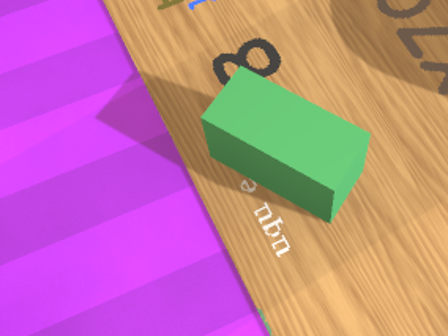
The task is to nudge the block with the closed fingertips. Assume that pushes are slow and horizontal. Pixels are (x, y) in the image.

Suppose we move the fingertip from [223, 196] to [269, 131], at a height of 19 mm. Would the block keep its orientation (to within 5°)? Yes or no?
No
